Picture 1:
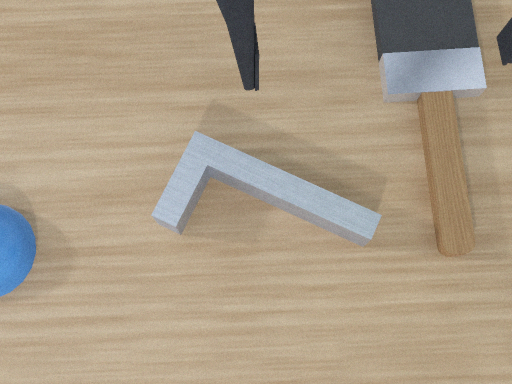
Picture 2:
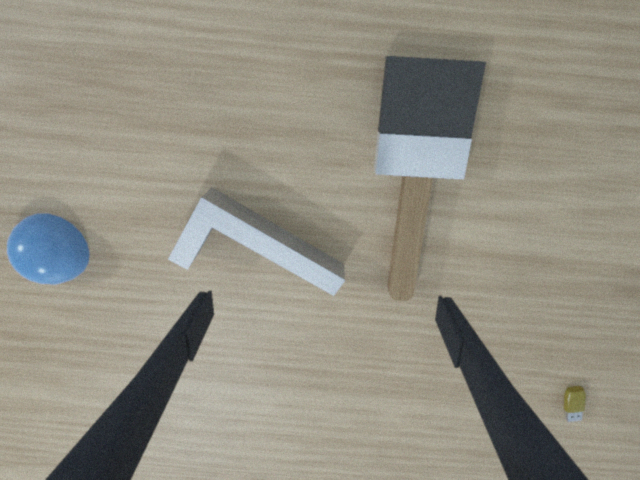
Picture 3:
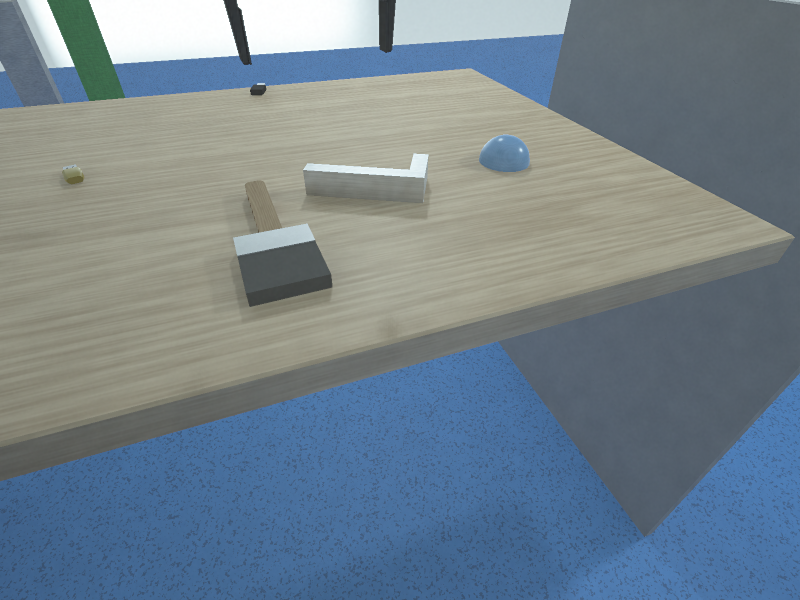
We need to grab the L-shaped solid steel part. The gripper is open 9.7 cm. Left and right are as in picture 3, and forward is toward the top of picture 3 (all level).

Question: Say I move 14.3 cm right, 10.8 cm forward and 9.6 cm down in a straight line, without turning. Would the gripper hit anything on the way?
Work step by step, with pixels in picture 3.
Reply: Path of the gripper's tip: (319, 56) to (481, 137)
Height above the table: 12.5 cm to 3.0 cm
Nothing is in the way.
Answer: No.
